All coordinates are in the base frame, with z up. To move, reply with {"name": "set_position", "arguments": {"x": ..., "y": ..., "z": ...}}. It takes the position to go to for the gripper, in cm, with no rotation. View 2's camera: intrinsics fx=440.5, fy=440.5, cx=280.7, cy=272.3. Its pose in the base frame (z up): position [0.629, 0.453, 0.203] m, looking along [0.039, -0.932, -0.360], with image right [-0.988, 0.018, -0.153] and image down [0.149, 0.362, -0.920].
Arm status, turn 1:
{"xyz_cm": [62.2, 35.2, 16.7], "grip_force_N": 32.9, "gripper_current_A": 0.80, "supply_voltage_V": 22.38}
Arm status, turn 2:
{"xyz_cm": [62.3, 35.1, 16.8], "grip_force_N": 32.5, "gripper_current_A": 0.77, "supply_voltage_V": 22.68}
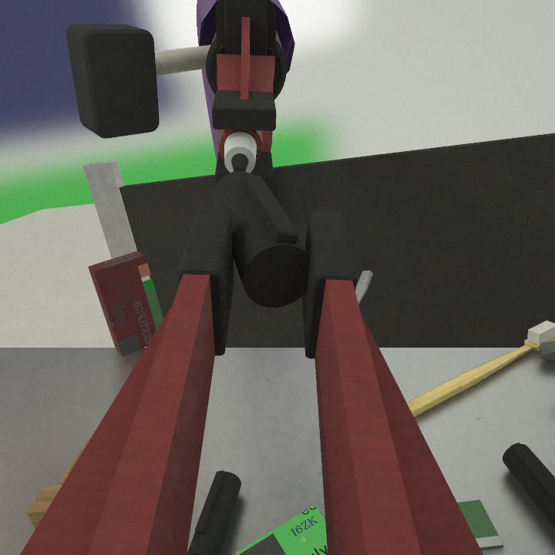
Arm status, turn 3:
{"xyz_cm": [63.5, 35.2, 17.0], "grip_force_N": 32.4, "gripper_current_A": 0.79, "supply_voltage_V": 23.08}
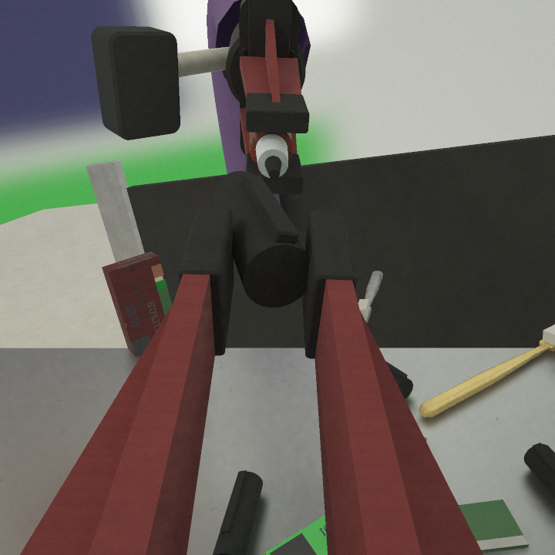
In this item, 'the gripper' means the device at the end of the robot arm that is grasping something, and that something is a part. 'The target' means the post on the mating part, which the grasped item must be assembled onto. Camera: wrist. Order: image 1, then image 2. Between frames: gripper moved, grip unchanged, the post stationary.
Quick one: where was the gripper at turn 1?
[62.2, 35.2, 16.7]
